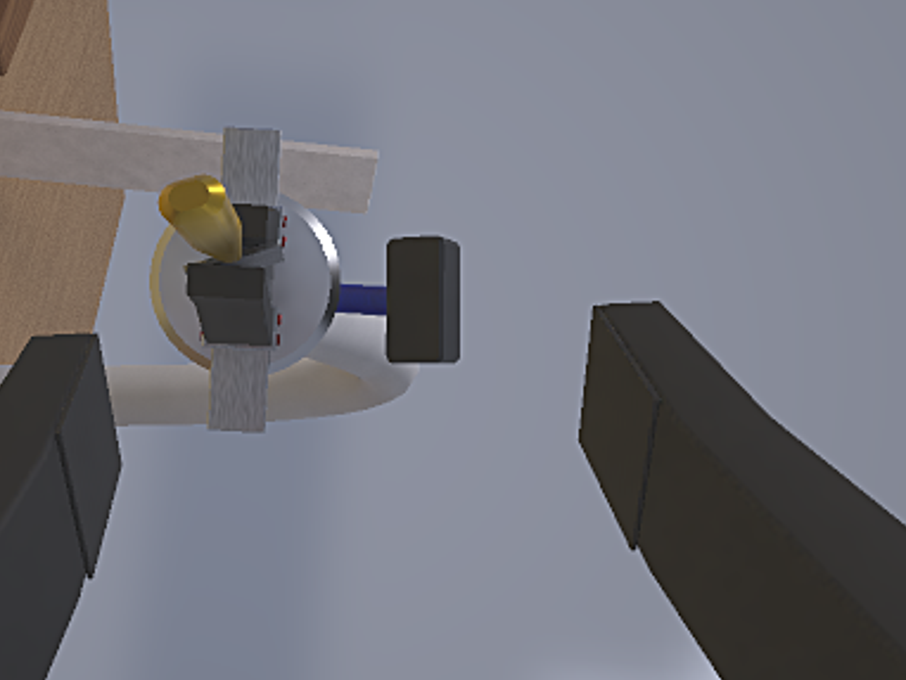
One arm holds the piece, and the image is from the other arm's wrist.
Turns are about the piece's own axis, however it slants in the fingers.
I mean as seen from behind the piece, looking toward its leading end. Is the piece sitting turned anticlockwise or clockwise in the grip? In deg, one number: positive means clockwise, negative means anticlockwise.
20
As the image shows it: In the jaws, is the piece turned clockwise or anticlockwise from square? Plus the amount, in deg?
20° anticlockwise
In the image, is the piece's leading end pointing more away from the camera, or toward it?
Toward
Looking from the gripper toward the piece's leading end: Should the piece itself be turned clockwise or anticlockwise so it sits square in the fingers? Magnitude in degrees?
20° anticlockwise
